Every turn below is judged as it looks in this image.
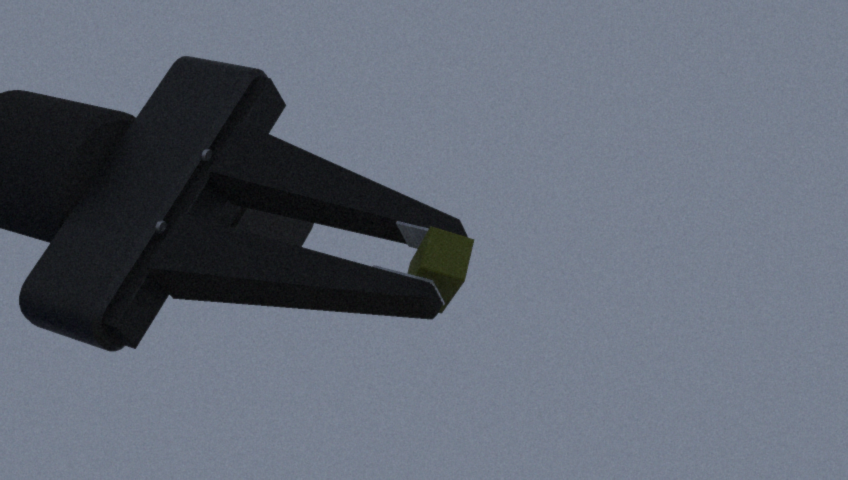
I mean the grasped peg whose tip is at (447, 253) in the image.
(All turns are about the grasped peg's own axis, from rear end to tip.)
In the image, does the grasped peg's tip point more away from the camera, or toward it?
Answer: toward
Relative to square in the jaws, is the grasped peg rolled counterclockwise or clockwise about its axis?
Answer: counterclockwise
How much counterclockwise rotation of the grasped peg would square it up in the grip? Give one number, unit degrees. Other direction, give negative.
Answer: -12.4
